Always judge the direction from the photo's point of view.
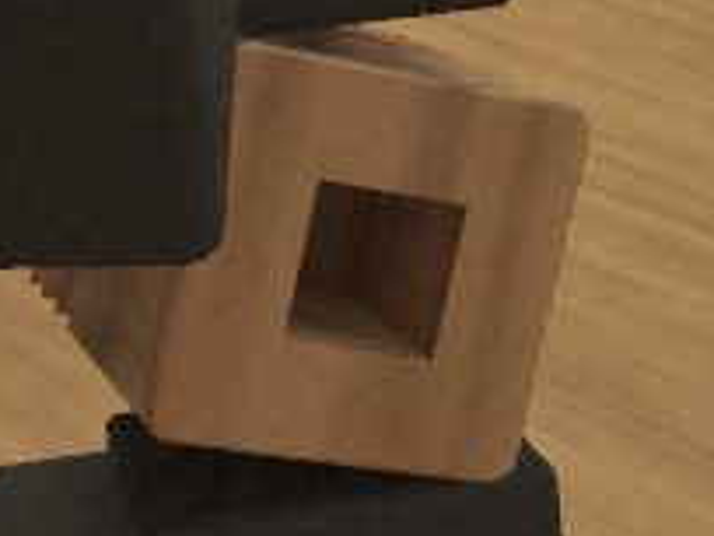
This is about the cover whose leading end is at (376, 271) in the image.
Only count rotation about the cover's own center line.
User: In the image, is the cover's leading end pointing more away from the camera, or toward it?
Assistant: toward
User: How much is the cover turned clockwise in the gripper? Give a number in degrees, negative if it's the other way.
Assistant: 19
